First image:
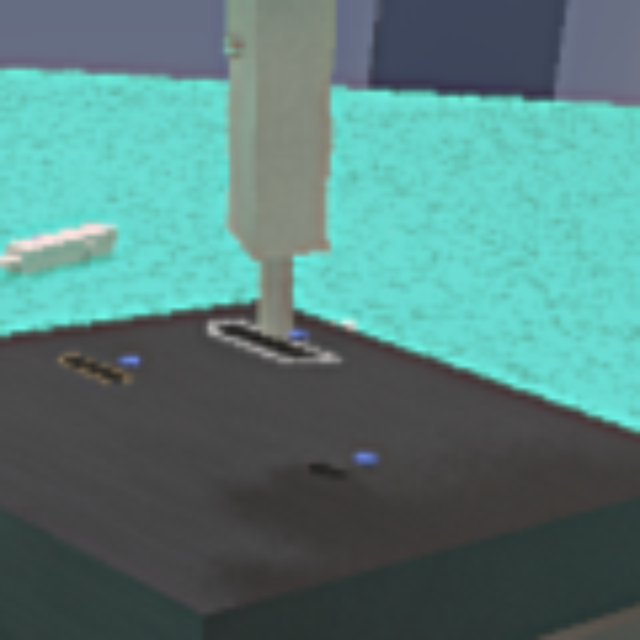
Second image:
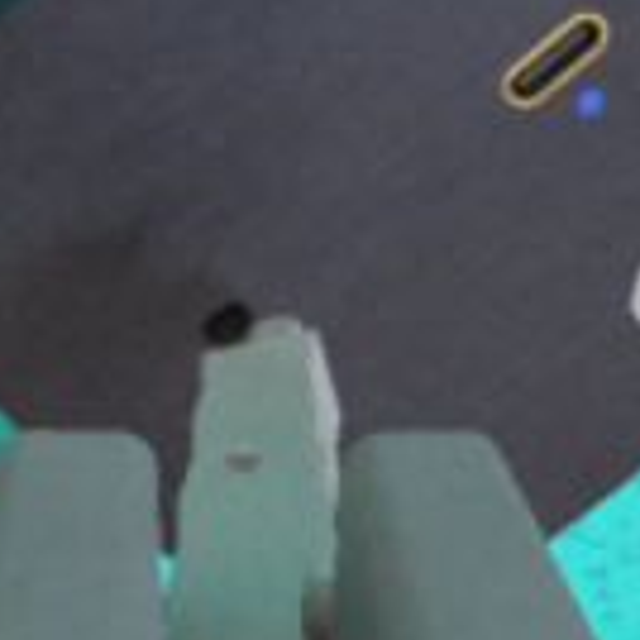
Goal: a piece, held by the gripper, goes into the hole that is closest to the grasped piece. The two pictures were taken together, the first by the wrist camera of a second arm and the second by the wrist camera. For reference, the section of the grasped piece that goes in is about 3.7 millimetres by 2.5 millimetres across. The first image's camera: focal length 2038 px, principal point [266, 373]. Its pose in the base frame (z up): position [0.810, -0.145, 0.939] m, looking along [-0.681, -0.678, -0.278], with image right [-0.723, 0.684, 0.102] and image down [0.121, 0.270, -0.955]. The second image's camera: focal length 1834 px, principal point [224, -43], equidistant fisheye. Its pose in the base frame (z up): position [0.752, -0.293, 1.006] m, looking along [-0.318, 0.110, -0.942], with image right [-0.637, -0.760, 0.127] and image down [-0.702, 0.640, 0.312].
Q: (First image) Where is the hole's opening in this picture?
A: [329, 469]

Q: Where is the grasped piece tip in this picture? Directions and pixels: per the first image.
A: [275, 329]

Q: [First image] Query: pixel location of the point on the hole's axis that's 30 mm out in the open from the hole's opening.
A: [369, 129]

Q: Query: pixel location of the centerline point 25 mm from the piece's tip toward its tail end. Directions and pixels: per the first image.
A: [280, 50]

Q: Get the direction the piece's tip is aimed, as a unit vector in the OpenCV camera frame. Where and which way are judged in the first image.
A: [-0.01, 0.89, 0.46]

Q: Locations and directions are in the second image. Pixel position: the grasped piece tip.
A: [276, 333]

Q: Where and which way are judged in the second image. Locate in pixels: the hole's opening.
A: [227, 325]

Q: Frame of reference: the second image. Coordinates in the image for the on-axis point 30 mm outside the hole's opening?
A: [288, 554]

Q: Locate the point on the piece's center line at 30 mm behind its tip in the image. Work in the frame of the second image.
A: [258, 551]

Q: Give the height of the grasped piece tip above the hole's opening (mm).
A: 12 mm

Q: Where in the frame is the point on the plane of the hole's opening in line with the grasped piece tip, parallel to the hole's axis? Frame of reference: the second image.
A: [253, 258]

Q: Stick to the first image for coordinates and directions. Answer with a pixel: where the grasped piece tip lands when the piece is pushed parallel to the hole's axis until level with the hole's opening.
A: [261, 457]

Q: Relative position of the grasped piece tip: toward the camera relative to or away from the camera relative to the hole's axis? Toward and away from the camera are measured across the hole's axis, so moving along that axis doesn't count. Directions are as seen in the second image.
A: toward

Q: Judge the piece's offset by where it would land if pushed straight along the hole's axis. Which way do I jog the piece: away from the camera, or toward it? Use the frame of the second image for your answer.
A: away

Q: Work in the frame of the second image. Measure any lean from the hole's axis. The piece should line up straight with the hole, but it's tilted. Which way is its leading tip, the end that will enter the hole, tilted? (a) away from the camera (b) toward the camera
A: a

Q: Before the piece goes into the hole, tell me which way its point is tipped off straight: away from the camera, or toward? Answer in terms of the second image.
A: Away

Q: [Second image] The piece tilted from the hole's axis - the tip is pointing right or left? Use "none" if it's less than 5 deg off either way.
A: right

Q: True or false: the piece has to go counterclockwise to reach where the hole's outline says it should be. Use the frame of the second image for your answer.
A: True.

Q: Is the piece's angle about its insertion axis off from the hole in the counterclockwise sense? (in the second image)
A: No.

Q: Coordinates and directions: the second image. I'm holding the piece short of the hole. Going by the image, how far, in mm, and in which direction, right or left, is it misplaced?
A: 3 mm, right

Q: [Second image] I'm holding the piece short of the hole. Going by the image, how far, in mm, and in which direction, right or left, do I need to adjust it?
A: 3 mm, left

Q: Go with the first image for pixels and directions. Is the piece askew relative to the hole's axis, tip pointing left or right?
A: right

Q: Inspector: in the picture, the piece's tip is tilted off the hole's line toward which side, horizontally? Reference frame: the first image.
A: Right
